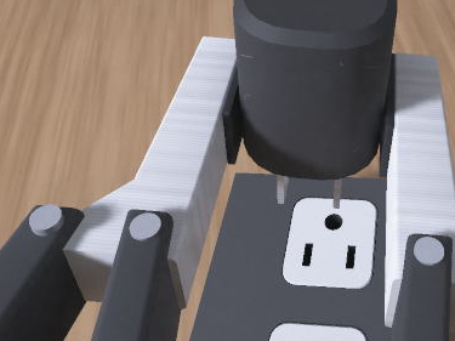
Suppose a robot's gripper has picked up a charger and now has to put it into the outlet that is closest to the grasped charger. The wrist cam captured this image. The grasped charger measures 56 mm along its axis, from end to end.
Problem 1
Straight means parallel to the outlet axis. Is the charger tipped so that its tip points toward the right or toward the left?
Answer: Its tip points toward the left.
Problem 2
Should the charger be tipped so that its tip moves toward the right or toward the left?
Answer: Its tip should move toward the right.
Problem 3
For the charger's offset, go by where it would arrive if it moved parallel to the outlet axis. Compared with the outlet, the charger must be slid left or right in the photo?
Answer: Right
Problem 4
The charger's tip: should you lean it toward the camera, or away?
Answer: away
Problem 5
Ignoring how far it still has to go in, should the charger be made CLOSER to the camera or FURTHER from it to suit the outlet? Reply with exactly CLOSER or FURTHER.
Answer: FURTHER
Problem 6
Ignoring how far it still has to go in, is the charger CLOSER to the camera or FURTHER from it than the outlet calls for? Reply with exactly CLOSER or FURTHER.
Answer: CLOSER
